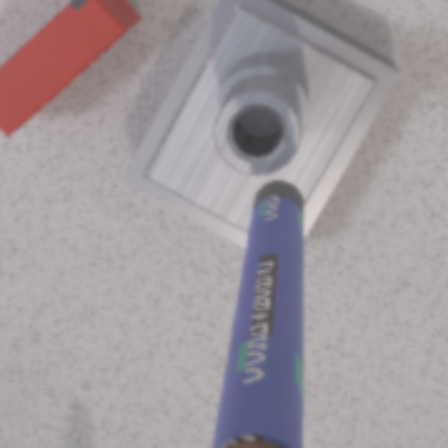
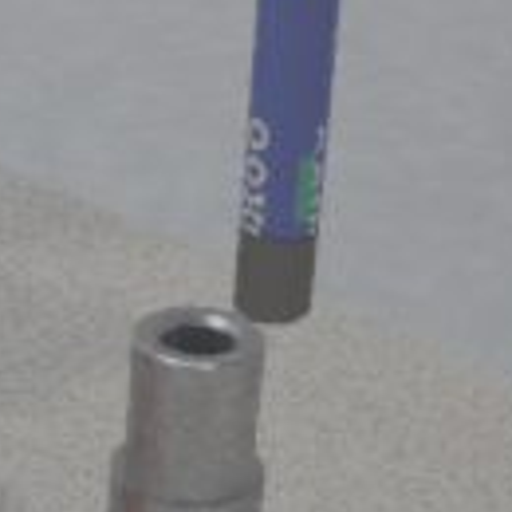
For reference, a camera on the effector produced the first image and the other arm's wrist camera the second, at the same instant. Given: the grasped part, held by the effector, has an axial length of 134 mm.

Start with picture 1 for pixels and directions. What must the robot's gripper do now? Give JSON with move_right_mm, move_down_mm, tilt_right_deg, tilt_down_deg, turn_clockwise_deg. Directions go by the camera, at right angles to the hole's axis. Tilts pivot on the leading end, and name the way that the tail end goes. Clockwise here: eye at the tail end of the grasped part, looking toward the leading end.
{"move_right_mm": -5.1, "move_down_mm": -13.3, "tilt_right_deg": 0, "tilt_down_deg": 0, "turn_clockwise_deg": 0}
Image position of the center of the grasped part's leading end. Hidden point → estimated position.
[278, 202]
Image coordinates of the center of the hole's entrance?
[257, 134]
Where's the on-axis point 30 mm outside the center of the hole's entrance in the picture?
[250, 167]
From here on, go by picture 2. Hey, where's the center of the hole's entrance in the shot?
[199, 334]
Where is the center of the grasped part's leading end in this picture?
[271, 311]
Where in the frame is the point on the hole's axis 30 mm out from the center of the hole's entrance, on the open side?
[213, 143]
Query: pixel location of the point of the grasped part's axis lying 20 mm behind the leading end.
[283, 177]
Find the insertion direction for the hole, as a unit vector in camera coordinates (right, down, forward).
[-0.03, 0.94, 0.34]
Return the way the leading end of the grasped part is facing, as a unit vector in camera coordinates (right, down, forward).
[-0.03, 0.94, 0.34]
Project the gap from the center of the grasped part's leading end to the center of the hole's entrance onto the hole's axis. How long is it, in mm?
9.6 mm
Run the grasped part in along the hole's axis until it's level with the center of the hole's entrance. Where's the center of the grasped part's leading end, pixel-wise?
[265, 371]
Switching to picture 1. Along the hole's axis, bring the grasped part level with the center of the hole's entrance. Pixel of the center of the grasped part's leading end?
[280, 190]
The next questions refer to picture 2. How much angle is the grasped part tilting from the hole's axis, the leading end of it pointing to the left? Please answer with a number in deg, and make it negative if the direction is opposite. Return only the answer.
0
